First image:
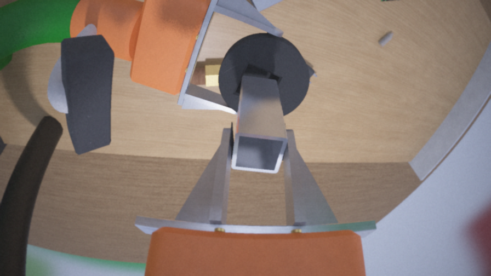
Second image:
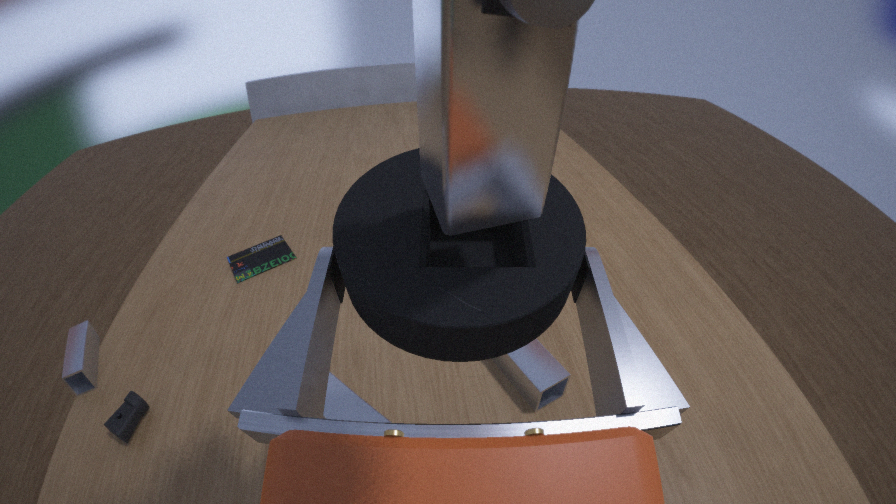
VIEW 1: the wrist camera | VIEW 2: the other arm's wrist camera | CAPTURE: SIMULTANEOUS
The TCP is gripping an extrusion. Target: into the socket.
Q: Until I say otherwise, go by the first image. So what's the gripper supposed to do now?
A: Roll the extrusion 16 degrees clockwise, as seen from its rear end. Then slide it straight in.
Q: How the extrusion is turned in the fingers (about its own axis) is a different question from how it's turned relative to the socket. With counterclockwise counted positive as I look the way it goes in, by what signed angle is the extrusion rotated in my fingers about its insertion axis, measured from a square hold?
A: -7°
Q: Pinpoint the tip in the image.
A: (257, 92)
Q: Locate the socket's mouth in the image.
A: (257, 85)
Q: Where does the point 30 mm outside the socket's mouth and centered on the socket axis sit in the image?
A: (257, 101)
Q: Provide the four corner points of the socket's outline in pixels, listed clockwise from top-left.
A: (248, 64), (279, 78), (265, 104), (235, 92)
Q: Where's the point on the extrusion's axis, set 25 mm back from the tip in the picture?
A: (257, 107)
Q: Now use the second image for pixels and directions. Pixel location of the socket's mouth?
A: (475, 225)
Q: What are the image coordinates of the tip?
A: (479, 191)
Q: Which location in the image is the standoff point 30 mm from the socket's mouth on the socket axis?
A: (480, 149)
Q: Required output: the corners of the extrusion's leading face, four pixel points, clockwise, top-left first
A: (419, 171), (506, 156), (544, 216), (444, 236)
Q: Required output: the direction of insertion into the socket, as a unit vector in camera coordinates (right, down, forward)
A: [0.00, 0.65, 0.76]
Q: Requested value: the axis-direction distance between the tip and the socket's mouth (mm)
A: 14.4
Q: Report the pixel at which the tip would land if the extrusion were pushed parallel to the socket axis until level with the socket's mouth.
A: (476, 225)
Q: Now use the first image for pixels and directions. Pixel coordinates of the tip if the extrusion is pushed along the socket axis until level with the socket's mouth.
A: (257, 85)
